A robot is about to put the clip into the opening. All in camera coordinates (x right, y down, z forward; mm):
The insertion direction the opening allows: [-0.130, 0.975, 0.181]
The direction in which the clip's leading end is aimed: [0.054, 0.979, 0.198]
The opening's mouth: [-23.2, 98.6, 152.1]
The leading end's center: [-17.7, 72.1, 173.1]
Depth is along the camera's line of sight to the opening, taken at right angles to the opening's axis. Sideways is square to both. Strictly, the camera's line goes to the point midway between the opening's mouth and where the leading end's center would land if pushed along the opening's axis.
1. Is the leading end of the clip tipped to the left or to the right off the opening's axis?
Right
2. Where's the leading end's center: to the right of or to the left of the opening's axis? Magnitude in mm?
Right, 3.6 mm
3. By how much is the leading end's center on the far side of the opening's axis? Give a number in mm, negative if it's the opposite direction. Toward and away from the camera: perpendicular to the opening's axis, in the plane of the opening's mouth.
+25.4
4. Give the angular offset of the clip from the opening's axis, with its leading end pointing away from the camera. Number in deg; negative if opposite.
0
